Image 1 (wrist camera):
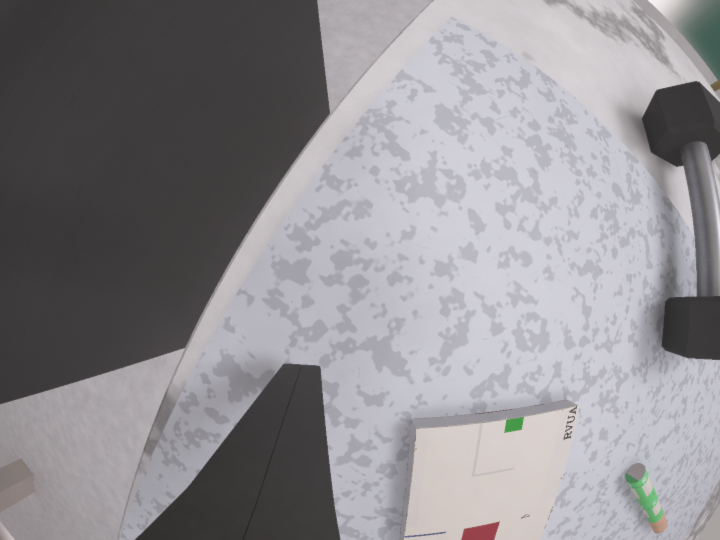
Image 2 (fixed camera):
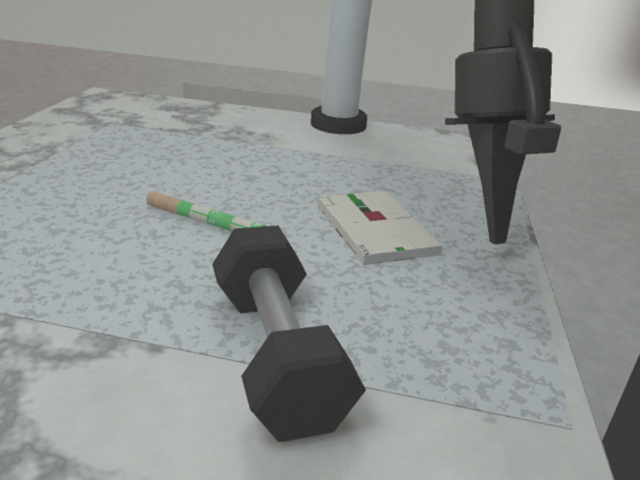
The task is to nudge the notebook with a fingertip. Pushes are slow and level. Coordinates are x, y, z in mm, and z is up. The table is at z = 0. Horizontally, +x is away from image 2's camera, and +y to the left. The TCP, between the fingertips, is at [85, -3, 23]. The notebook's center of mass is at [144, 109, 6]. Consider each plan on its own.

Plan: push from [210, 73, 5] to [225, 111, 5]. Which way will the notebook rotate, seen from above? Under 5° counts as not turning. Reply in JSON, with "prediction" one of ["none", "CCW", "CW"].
{"prediction": "CCW"}

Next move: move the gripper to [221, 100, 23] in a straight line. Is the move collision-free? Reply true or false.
true

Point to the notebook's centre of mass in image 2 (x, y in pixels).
[375, 224]
